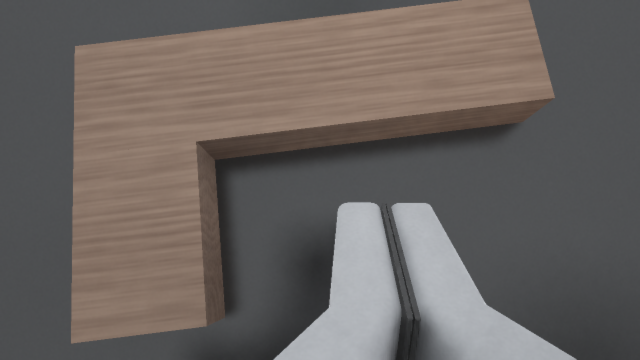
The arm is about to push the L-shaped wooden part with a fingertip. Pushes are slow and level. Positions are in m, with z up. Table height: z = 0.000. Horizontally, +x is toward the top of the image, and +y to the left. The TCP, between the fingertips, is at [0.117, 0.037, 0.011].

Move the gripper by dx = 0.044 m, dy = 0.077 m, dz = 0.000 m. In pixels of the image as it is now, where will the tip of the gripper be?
[57, 62]

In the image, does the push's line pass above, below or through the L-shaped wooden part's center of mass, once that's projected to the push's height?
Below it

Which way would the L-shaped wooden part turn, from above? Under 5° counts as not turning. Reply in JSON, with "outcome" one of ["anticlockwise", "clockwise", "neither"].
{"outcome": "clockwise"}

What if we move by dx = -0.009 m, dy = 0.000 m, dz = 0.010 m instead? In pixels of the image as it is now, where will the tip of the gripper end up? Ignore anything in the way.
[391, 290]
